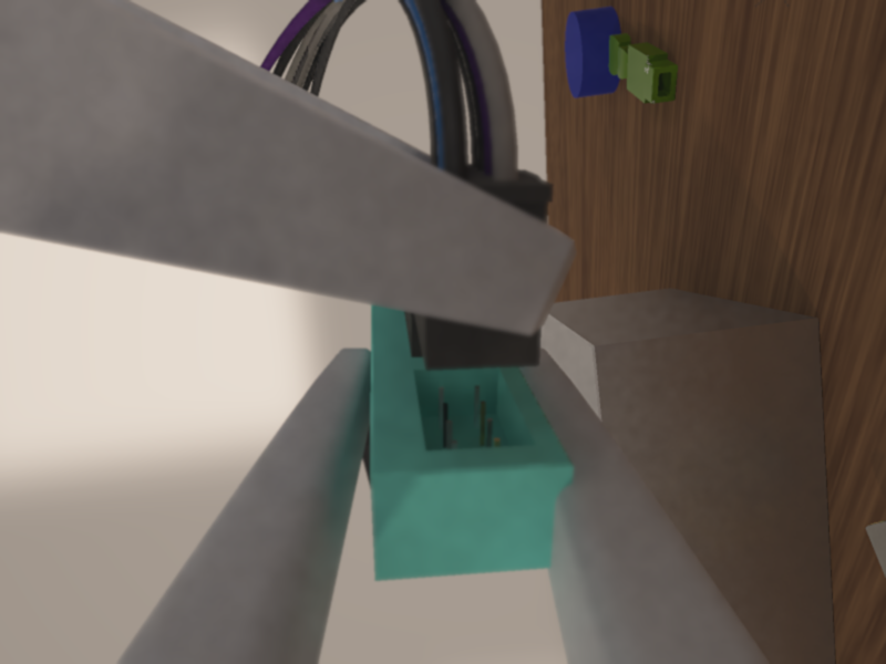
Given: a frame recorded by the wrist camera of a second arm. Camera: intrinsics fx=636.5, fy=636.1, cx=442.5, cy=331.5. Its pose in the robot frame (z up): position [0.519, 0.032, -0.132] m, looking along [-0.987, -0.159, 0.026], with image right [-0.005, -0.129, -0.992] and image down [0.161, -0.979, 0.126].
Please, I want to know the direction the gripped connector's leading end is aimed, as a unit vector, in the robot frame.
[-0.18, -0.98, 0.13]

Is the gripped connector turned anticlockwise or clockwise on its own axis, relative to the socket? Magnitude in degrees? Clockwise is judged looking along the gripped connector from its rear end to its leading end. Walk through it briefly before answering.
Across its leading end, its midline runs from (418, 335) to (516, 331)
Matched to the socket, that would run from (418, 335) to (516, 331)
So it's rolled about 0°
=> 0°

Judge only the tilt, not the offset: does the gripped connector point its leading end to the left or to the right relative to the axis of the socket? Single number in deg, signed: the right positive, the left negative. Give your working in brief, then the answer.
Leading end at (467, 333)
20 mm back along its center line: (469, 194)
If it were straight, that would be at (469, 194)
The difference has a component of 0.1 px to the right
At about 7.38 px/mm, that's 0.1 / 7.38 = 0.0 mm
Its rear end leans asin(0.0 / 20) = 0° that way
=> 0

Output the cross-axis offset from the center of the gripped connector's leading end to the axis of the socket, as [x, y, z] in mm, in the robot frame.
[0.0, 0.0, 0.0]

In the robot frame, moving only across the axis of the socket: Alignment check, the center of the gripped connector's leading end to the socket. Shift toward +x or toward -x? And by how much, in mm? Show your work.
Move to the right ≈ 0.0 mm, along [0.04, -0.13, -0.99]
Move away from the viewer ≈ 0.0 mm, along [-0.98, 0.17, -0.06]
x: 0.0 × 0.04 + 0.0 × -0.98 = 0.0 mm
=> 0.0 mm

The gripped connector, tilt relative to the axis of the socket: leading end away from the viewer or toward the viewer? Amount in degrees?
0°

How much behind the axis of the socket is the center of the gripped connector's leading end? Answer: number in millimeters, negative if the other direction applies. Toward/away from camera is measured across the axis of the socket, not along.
0.0

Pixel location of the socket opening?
(467, 402)

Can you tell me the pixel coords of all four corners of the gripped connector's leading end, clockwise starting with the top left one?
(412, 307), (499, 304), (539, 366), (425, 371)

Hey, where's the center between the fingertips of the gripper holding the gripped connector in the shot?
(523, 253)

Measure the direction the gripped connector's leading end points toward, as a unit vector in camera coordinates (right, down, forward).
[0.00, 0.94, 0.33]

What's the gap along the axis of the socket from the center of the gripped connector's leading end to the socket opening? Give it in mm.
11.2 mm

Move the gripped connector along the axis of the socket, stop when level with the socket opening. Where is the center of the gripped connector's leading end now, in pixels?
(466, 402)

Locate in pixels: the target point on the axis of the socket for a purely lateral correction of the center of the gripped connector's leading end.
(467, 333)

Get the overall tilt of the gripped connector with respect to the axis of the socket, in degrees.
0°
